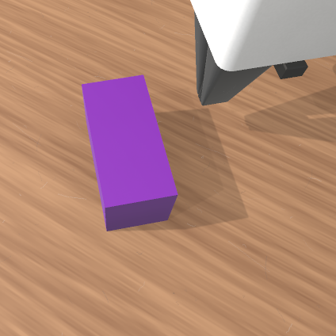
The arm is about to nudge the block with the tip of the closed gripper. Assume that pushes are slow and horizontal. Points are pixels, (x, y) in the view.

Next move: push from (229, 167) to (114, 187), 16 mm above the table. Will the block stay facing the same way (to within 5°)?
No.
